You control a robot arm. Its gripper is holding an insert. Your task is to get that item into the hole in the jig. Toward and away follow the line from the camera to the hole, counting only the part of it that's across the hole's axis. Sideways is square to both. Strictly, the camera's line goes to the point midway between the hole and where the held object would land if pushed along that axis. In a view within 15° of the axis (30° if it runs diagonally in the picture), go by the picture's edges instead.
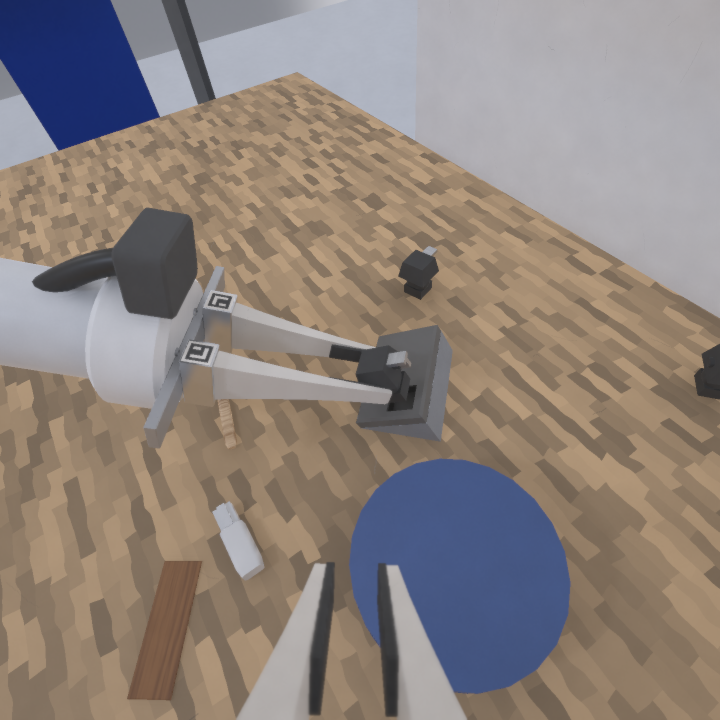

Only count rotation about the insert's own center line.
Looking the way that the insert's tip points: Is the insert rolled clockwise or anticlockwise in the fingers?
clockwise

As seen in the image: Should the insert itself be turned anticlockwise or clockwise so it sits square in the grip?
anticlockwise

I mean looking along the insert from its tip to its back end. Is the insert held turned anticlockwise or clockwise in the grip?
anticlockwise
